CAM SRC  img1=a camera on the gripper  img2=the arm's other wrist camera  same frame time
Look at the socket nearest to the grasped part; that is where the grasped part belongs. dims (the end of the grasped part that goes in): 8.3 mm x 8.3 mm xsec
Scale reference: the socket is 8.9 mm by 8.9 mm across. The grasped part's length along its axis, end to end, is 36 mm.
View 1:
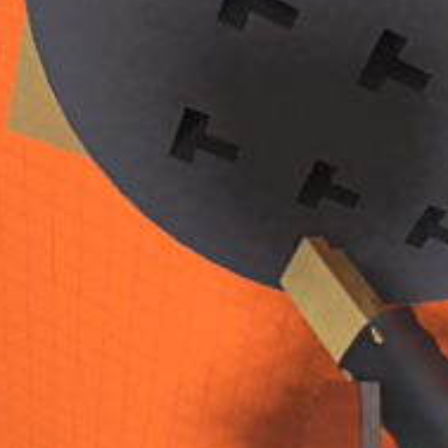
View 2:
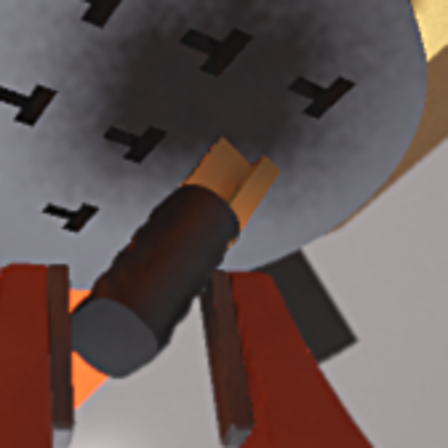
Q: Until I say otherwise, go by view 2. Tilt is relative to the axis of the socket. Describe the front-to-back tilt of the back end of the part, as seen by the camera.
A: Leaning toward the camera
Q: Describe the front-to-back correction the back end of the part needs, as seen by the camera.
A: Leaning away from the camera
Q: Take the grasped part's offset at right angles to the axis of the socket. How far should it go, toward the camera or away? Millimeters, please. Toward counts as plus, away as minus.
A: +3.8 mm
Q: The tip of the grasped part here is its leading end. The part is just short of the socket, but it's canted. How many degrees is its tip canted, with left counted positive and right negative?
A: -26°
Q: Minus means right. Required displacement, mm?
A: 1.6 mm
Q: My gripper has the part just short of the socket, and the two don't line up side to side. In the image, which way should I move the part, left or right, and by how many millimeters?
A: Left, 1.6 mm
